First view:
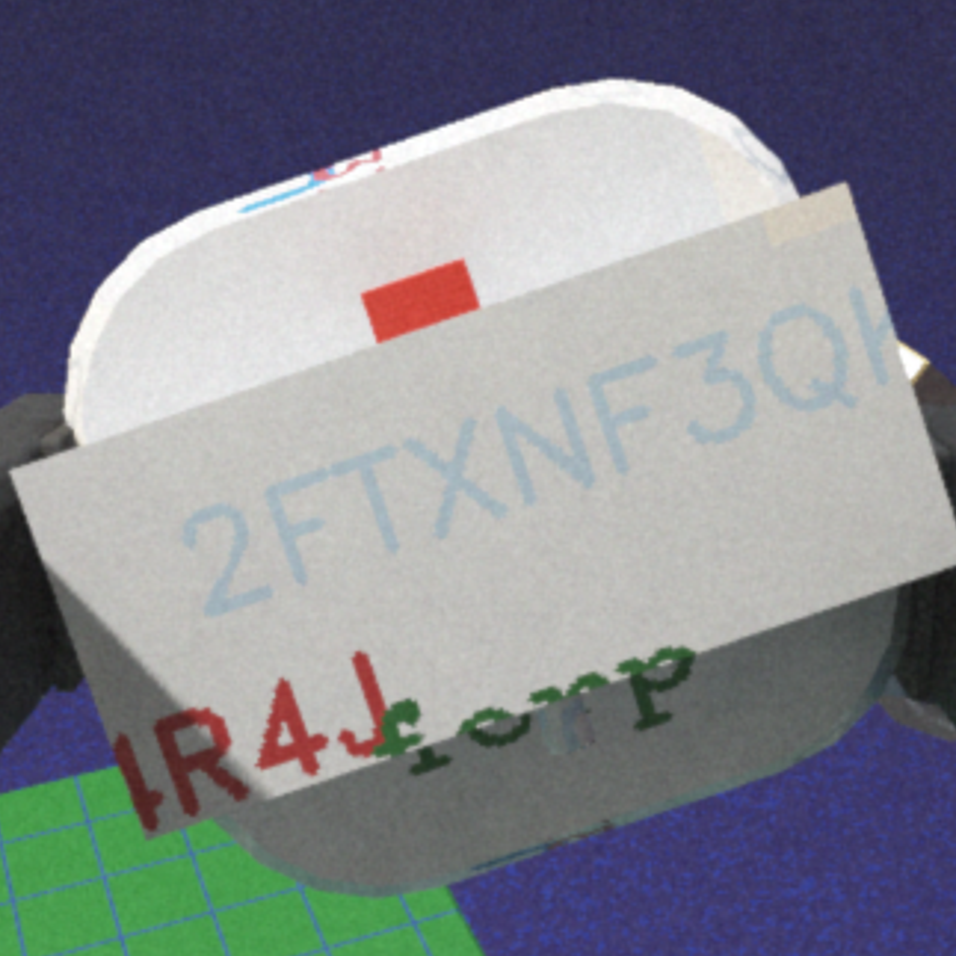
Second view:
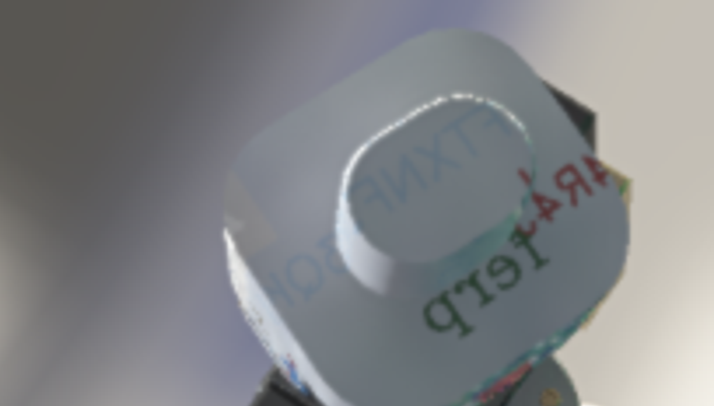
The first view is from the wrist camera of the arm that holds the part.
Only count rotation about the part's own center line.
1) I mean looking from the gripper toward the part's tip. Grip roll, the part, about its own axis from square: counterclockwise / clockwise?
counterclockwise
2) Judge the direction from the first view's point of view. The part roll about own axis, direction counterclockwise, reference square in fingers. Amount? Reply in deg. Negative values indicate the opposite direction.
19.7
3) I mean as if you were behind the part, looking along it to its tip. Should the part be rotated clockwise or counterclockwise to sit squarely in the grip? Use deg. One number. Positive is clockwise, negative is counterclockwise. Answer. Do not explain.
19.7
